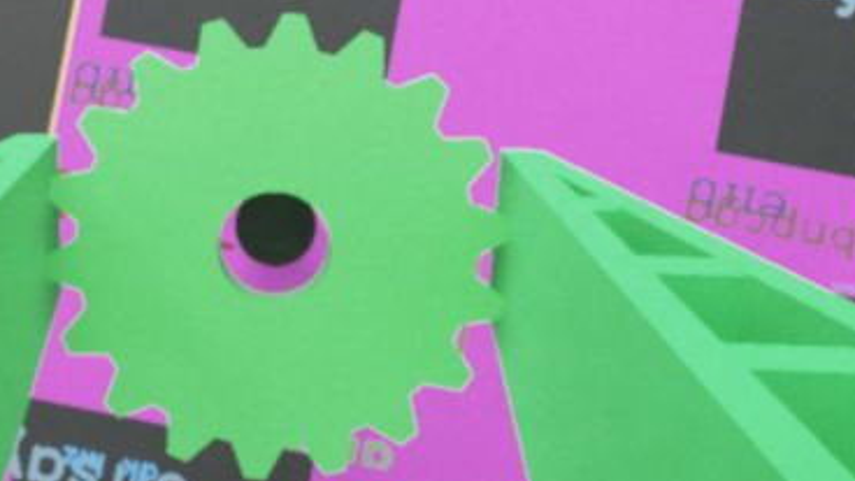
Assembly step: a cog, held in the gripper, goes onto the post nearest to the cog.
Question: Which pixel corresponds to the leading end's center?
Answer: [274, 240]
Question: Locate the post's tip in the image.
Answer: [275, 225]
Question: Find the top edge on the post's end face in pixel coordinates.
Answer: [275, 184]
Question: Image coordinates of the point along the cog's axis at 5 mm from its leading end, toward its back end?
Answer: [274, 245]
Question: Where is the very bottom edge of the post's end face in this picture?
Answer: [275, 266]
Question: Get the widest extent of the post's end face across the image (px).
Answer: 83 px
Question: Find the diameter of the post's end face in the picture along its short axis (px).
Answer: 82 px
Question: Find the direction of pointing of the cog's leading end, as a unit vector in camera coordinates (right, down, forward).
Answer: [0.06, -0.04, 1.00]
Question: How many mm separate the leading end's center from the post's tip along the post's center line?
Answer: Can't tell exactly when looking along the axis: roughly 0 to 6 mm. A side view would help.
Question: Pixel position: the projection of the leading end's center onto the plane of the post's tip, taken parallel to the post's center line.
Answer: [274, 239]
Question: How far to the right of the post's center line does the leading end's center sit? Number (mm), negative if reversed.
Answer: -0.1
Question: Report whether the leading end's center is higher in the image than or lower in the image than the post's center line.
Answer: lower
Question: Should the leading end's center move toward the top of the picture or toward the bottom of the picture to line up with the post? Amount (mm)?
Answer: up, 1.4 mm
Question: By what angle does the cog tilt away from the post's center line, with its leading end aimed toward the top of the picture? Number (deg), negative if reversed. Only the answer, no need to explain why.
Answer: 5
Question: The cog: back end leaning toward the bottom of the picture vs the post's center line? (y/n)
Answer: yes
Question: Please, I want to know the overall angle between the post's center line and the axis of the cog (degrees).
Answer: 5°
